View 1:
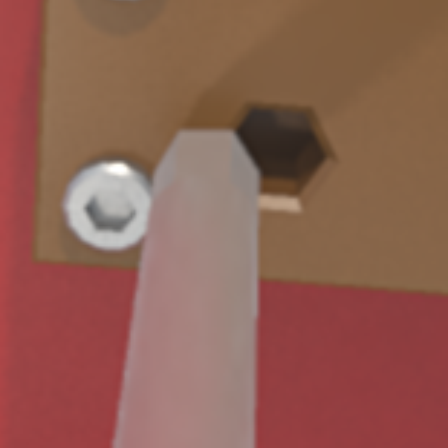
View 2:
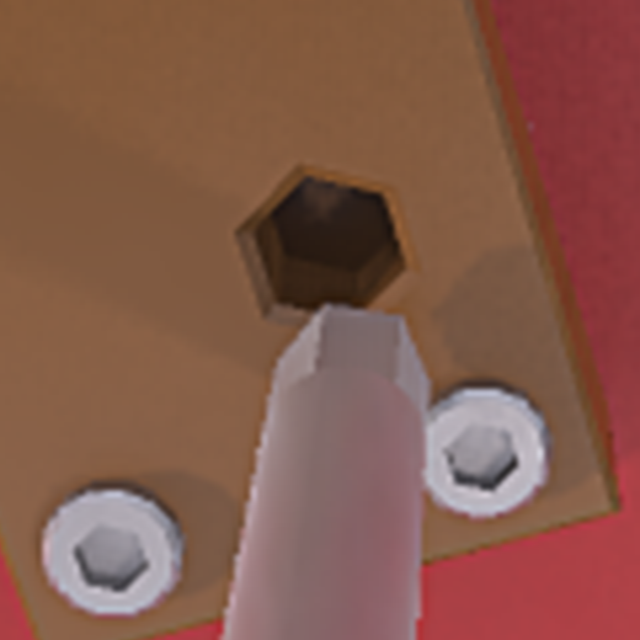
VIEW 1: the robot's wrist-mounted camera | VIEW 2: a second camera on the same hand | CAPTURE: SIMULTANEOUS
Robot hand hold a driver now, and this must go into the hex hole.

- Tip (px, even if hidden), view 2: (354, 369)
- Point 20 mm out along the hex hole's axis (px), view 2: (309, 396)
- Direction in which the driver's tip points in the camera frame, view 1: [-0.01, -0.41, 0.91]
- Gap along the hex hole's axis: 0.004 m
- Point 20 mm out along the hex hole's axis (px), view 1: (272, 274)
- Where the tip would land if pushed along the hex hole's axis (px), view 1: (208, 150)
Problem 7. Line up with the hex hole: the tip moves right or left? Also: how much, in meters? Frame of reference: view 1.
Right, 0.005 m
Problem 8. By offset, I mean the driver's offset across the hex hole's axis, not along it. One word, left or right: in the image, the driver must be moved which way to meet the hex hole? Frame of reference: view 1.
right
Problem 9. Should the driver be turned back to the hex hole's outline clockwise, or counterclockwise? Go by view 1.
clockwise
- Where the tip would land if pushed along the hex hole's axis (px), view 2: (356, 343)
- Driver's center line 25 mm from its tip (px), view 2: (327, 578)
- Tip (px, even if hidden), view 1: (206, 170)
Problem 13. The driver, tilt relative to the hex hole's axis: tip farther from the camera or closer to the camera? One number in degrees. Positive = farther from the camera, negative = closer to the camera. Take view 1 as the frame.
0
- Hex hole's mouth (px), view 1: (274, 157)
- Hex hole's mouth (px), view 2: (329, 253)
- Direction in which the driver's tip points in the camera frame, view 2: [-0.03, -0.35, 0.93]
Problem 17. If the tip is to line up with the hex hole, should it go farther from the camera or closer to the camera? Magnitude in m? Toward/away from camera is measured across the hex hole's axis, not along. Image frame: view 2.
Closer, 0.004 m
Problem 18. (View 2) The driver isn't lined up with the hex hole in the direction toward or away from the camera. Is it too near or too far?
Too far
